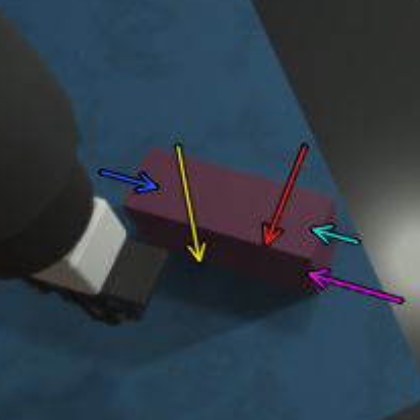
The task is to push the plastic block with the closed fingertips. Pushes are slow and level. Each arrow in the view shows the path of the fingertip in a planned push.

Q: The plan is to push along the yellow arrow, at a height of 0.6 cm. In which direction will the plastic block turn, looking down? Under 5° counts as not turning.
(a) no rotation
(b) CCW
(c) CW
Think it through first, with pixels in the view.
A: The push goes from (177, 146) to (199, 260).
In the view, it goes mostly down.
The center of mass is at (235, 221). Projected to the push's height, it's at (241, 236).
The push's line passes left of the center of mass.
Pushing down, left of the center of mass, turns it counterclockwise.
Answer: b
